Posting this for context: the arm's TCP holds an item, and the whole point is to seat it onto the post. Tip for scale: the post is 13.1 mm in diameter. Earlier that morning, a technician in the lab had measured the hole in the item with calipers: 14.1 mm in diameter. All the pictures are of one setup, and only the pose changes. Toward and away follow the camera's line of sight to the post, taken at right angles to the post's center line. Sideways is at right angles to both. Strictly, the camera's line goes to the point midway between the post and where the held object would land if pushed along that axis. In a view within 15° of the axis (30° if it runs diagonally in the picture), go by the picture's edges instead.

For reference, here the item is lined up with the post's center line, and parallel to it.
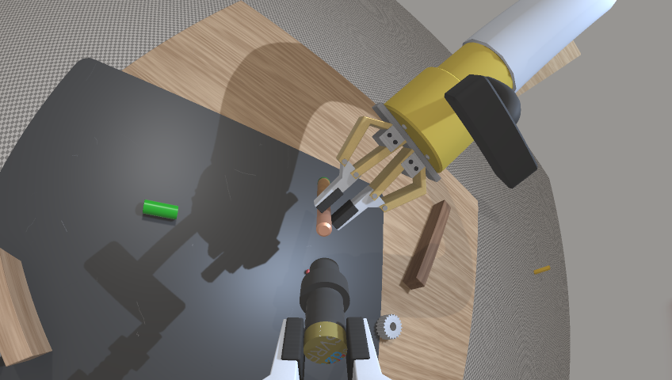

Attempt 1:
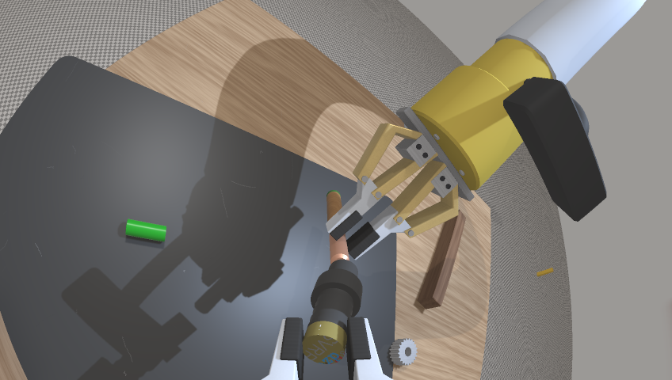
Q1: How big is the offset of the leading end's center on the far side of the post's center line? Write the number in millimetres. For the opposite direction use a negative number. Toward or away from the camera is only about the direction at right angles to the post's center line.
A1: -1
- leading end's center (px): (343, 271)
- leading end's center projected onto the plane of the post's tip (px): (342, 262)
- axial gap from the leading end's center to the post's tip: 12 mm

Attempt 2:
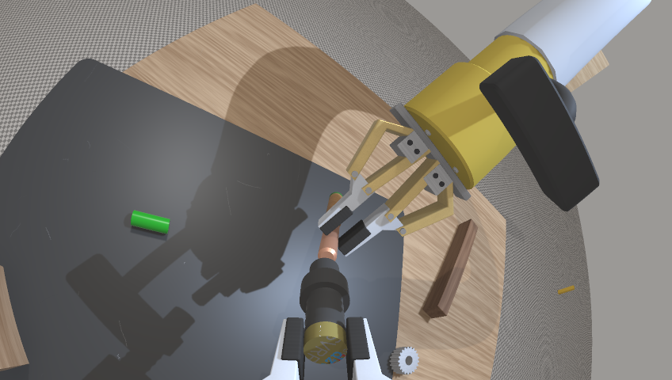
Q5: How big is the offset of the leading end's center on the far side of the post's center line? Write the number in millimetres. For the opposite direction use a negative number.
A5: 3
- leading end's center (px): (324, 270)
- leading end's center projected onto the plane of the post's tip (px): (325, 260)
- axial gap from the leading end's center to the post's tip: 13 mm

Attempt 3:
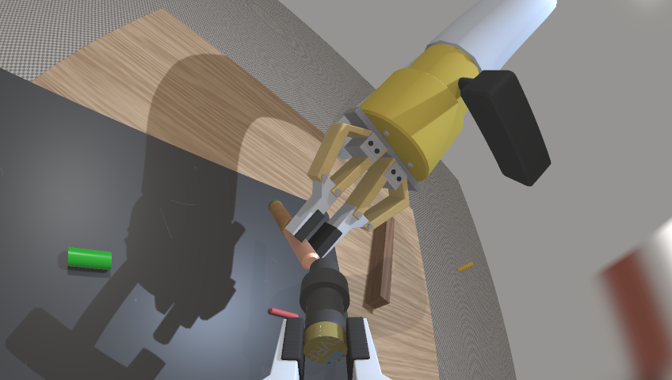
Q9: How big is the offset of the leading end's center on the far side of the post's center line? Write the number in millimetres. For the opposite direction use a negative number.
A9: 3
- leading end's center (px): (324, 270)
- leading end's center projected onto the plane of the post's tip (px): (318, 262)
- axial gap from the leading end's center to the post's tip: 12 mm

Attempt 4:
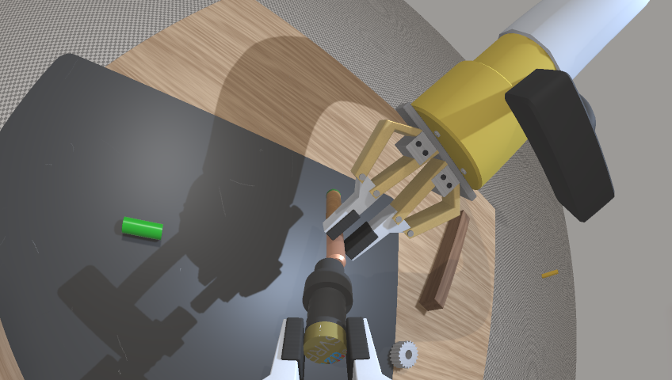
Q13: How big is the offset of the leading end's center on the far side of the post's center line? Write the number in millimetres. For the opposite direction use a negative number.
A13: 1
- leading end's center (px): (329, 270)
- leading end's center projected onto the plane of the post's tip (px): (329, 265)
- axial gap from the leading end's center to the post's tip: 5 mm

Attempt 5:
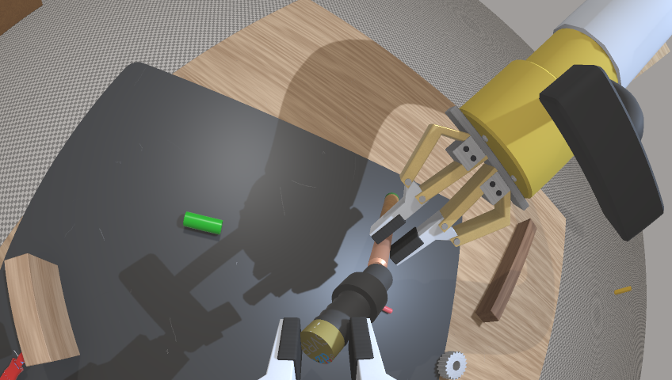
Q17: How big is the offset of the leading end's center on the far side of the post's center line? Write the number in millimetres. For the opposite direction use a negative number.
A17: -2
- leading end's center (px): (378, 276)
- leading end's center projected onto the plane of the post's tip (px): (381, 266)
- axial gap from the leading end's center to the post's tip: 12 mm

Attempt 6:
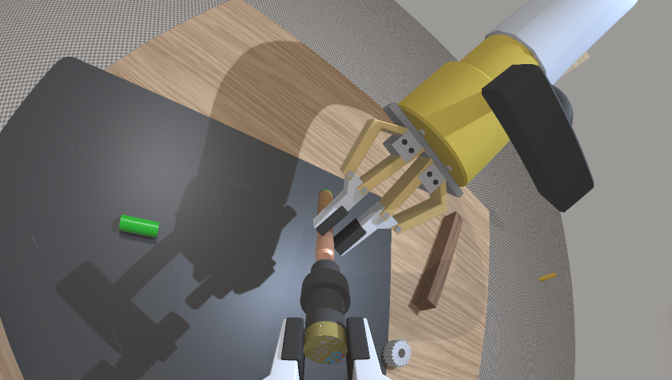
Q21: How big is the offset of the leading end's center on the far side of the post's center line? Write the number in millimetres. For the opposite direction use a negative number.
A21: 3
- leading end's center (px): (325, 271)
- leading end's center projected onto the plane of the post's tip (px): (325, 261)
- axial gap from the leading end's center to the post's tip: 13 mm
